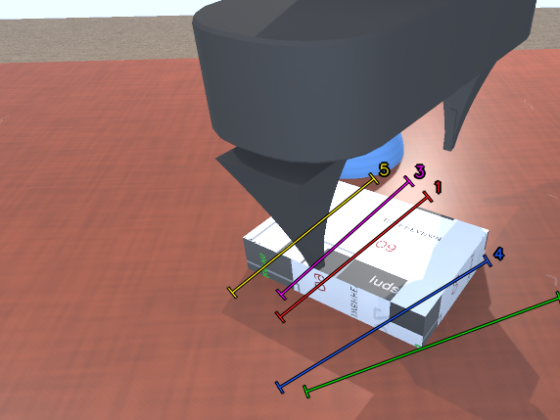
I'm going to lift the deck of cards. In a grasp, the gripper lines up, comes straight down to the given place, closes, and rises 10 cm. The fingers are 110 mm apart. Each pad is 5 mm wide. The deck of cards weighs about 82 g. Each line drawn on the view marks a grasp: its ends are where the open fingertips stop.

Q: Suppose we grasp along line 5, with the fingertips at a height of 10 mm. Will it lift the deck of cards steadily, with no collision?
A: Yes
